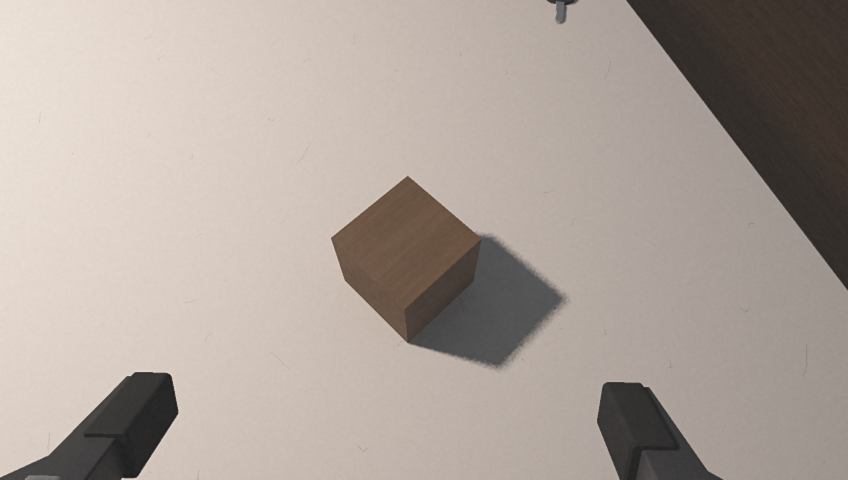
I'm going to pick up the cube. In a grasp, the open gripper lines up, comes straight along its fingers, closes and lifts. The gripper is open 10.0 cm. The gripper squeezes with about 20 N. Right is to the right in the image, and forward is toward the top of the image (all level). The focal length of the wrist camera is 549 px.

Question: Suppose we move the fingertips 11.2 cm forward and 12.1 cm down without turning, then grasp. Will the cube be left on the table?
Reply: No
